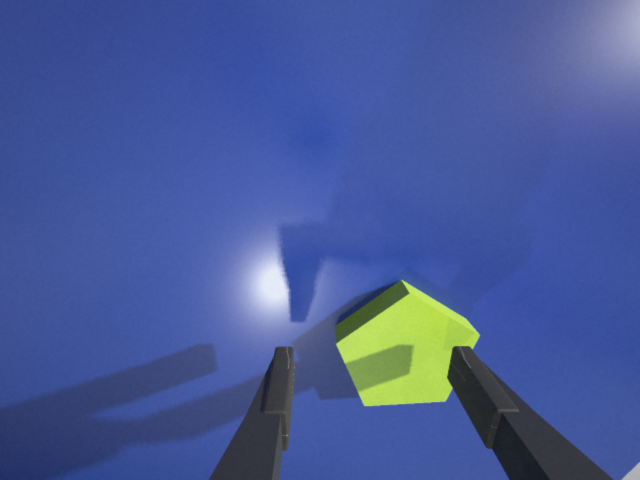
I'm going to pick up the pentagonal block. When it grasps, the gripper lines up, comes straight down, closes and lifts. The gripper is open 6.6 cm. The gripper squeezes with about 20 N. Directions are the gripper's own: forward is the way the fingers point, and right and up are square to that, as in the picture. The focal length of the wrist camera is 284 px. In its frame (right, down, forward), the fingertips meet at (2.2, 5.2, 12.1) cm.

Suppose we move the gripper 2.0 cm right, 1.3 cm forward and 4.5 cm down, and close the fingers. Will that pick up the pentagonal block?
No.

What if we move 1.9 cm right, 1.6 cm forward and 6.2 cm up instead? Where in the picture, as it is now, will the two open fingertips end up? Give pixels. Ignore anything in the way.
(339, 210) and (500, 211)

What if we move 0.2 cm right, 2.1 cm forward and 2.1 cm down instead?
(302, 365) and (429, 365)

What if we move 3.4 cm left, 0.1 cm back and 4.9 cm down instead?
(223, 447) and (362, 446)

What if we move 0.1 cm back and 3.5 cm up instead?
(292, 290) and (464, 290)

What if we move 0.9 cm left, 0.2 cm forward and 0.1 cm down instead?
(272, 363) and (425, 362)

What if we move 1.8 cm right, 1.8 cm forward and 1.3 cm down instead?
(334, 357) and (465, 356)

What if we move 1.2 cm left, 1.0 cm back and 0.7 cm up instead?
(261, 367) and (433, 366)
